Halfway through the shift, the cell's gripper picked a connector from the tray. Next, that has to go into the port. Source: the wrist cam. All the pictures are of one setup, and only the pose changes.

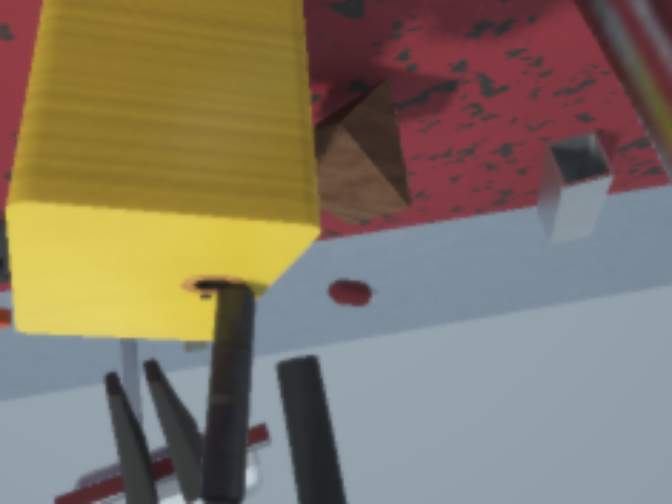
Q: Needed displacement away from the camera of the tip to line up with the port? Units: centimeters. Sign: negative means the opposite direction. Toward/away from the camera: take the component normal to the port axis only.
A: -0.05

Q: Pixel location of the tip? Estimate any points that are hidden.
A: x=236, y=287

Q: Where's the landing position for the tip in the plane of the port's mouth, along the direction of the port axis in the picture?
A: x=236, y=285

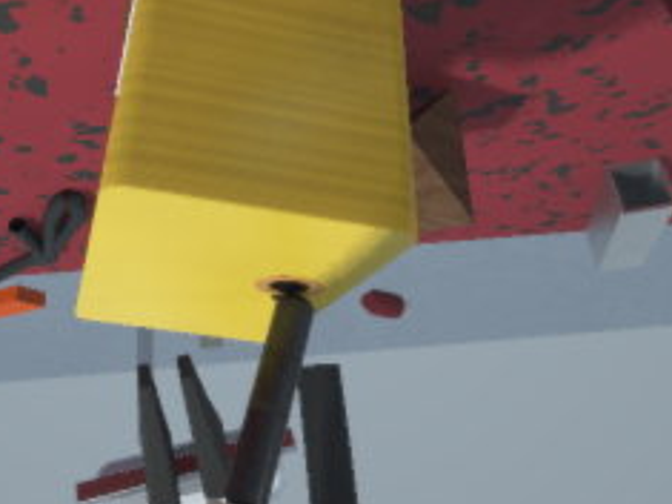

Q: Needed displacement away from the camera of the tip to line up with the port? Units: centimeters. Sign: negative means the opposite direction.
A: -0.44

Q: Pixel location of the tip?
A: x=297, y=299

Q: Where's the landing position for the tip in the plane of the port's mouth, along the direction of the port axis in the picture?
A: x=297, y=295

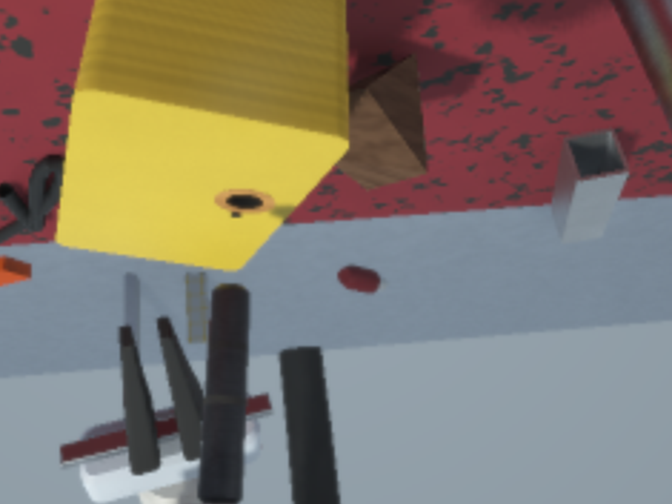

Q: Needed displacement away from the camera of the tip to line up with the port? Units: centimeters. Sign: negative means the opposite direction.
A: 0.19

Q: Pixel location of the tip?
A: x=231, y=287

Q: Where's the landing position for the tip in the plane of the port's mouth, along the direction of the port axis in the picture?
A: x=237, y=196

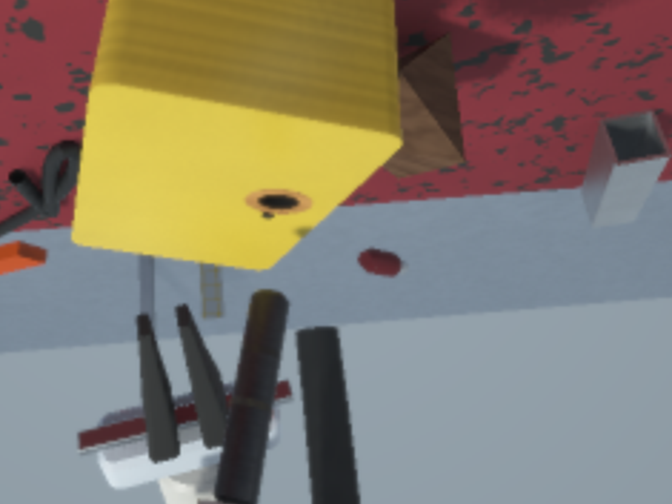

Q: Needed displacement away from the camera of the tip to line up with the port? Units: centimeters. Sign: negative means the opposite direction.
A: -0.93

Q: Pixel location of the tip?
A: x=271, y=293

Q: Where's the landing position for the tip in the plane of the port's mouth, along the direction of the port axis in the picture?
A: x=274, y=221

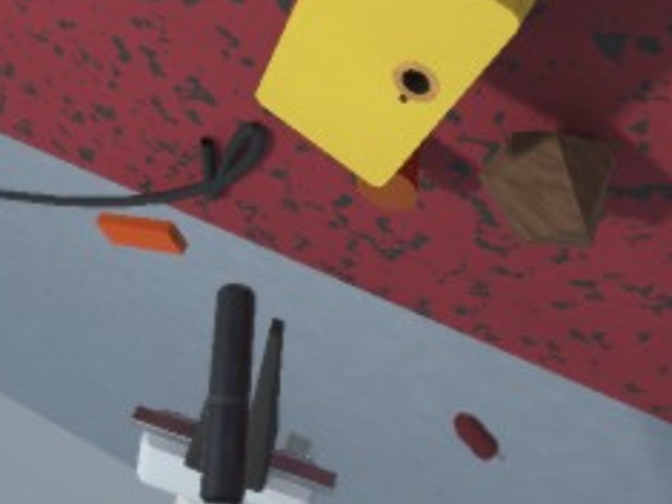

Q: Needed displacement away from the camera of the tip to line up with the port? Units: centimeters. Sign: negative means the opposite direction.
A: 0.09

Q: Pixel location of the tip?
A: x=236, y=287

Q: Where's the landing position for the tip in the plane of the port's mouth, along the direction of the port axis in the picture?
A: x=400, y=67

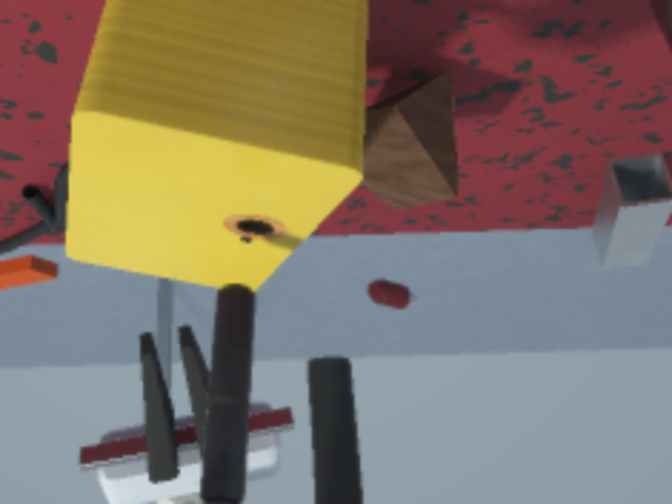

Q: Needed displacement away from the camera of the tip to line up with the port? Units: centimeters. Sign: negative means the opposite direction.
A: -0.07

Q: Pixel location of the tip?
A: x=236, y=287

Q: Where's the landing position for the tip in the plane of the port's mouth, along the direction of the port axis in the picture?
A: x=244, y=227
